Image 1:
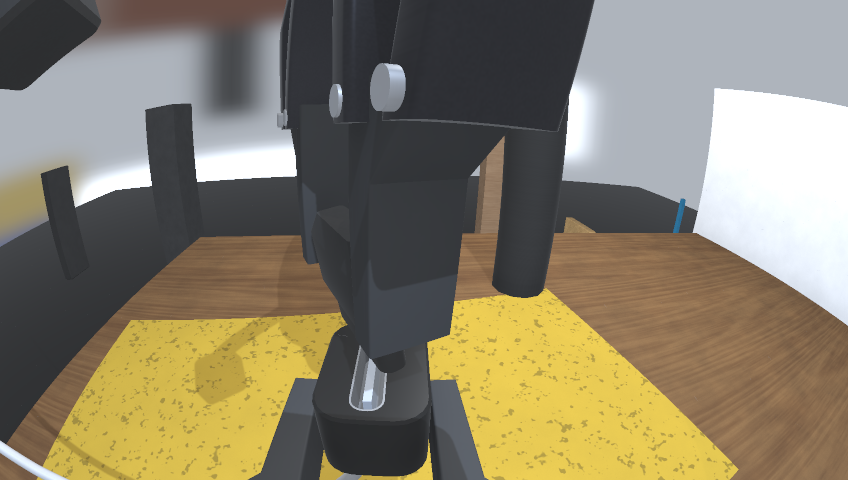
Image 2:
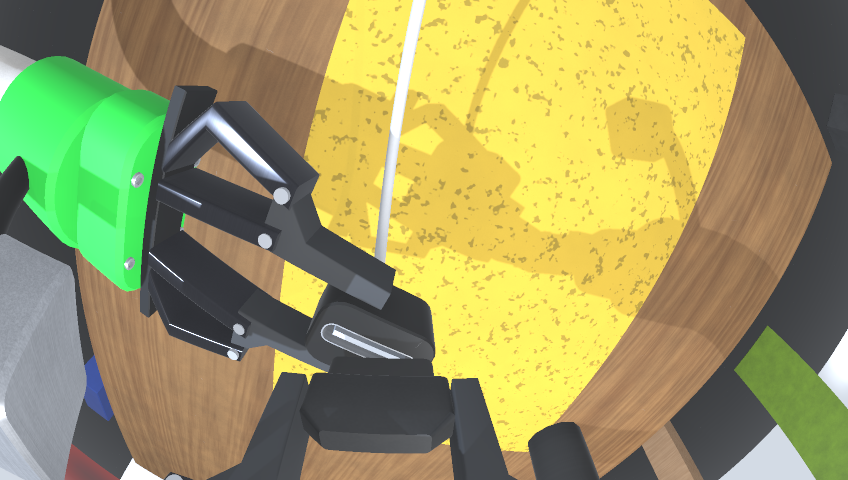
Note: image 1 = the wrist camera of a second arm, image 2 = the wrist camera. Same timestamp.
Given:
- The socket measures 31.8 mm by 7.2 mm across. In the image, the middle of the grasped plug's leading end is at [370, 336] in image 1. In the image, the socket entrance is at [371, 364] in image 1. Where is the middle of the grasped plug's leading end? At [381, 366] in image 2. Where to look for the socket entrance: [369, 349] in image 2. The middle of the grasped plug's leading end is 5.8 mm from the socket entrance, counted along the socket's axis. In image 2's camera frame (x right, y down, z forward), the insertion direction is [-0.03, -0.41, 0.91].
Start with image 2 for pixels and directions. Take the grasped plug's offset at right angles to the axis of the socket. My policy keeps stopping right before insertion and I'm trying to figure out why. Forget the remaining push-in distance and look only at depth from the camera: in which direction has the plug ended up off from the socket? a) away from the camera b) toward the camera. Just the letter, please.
a

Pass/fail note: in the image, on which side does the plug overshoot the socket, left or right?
Right

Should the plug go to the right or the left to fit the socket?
It should go to the left.

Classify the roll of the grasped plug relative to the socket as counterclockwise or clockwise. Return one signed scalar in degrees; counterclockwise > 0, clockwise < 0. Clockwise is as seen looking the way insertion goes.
29

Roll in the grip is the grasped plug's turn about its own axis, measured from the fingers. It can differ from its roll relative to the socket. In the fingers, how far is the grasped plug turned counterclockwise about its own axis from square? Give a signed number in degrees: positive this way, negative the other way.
0

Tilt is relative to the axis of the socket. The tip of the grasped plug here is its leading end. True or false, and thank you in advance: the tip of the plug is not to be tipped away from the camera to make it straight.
True

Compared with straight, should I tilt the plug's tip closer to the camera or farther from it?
Closer to the camera.

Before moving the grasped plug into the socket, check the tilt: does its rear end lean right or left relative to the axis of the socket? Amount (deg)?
1° left
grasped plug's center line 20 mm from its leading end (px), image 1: [354, 268]
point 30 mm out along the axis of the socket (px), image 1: [366, 255]
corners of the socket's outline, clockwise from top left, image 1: [364, 330], [388, 331], [381, 410], [349, 408]
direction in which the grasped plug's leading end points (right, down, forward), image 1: [0.11, 0.91, 0.39]
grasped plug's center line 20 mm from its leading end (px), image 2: [377, 410]
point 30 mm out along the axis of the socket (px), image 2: [360, 426]
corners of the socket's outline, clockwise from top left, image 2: [328, 321], [417, 360], [406, 373], [319, 336]
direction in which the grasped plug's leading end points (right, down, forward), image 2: [-0.04, -0.26, 0.96]
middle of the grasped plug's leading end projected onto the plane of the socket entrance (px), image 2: [382, 353]
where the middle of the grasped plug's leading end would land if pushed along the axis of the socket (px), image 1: [371, 353]
